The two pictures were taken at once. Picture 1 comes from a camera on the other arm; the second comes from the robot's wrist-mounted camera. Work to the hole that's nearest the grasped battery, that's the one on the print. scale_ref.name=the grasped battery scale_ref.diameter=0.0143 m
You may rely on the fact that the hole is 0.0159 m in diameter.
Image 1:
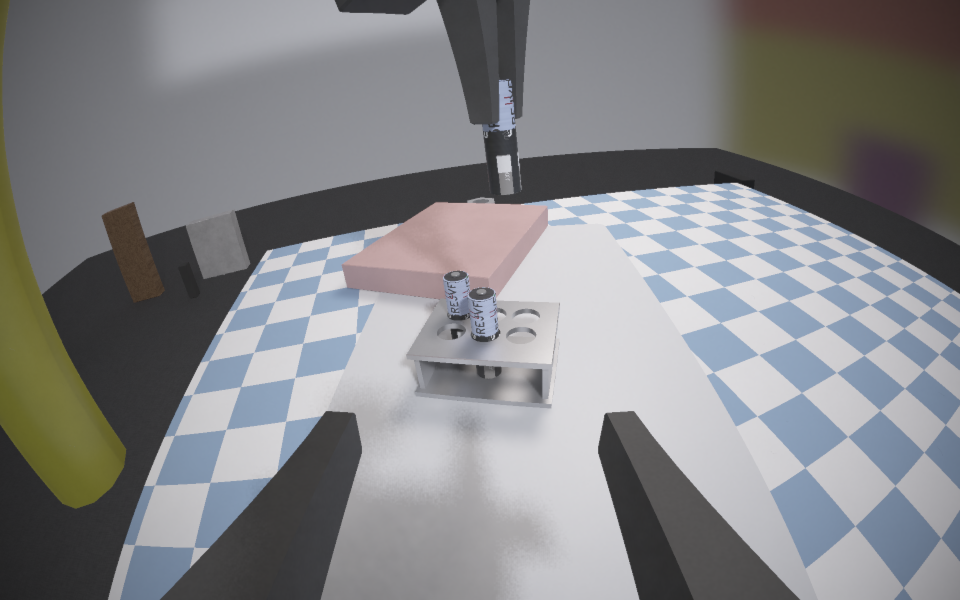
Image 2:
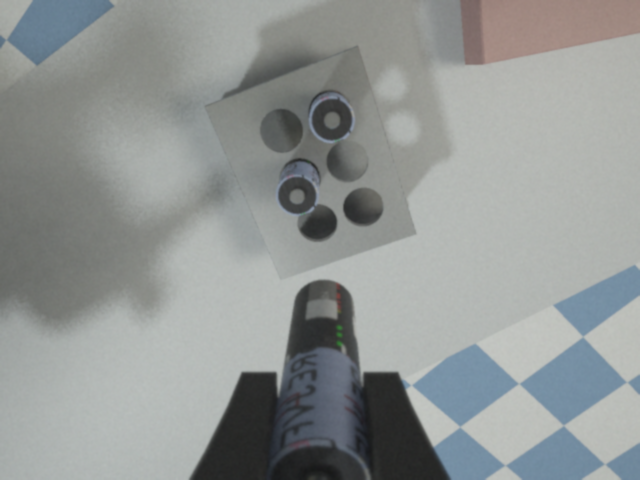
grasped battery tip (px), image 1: (505, 191)
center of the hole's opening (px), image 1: (521, 335)
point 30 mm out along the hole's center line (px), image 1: (518, 284)
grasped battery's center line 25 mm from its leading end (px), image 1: (500, 136)
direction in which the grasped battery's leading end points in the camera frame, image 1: [0.12, 0.86, 0.50]
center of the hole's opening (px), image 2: (317, 223)
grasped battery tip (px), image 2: (323, 306)
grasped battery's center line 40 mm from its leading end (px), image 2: (319, 429)
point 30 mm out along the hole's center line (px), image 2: (317, 252)
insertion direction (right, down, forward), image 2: [0.00, -0.35, 0.94]
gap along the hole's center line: 75.2 mm
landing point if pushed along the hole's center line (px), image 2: (322, 211)
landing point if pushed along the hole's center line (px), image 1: (514, 331)
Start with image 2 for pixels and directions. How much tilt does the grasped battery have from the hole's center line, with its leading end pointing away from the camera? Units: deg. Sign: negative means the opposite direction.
+1
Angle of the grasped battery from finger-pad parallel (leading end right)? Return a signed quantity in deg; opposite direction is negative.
+1
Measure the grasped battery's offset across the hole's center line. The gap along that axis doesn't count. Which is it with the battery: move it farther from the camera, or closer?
Move it farther from the camera, 4.8 mm.
